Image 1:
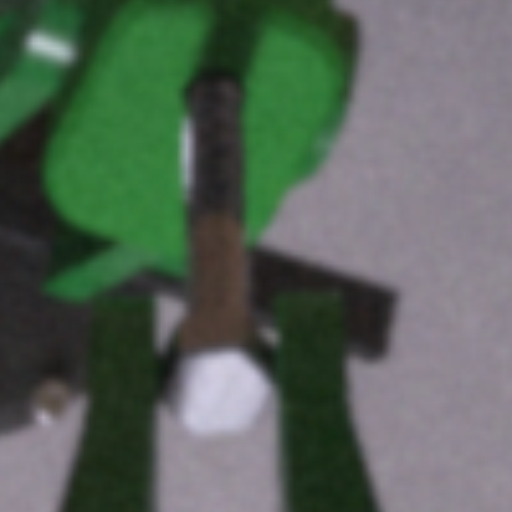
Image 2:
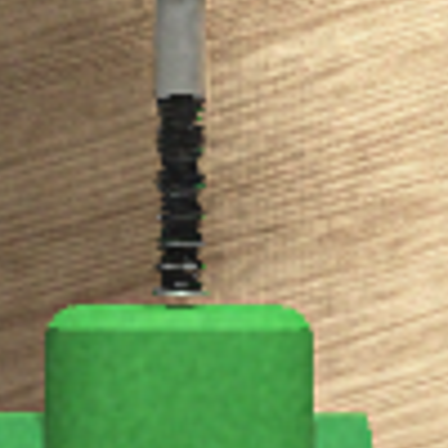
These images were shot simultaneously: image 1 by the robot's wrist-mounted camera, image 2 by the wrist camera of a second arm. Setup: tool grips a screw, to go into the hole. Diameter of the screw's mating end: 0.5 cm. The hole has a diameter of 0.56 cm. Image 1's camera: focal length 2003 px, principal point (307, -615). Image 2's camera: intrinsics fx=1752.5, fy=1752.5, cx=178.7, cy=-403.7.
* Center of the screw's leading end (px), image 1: (214, 100)
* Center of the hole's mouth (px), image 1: (214, 94)
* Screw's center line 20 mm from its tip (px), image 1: (215, 272)
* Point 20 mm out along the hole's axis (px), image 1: (215, 264)
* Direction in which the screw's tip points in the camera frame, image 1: [-0.05, -0.32, 0.95]
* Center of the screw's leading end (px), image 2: (180, 295)
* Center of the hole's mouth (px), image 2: (180, 307)
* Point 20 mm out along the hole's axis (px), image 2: (180, 67)
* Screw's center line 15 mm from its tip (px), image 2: (180, 114)
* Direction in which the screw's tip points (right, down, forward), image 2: [0.00, 0.94, -0.35]
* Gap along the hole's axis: 0.9 mm
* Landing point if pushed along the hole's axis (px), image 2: (180, 307)
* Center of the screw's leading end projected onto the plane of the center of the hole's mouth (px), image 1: (214, 94)
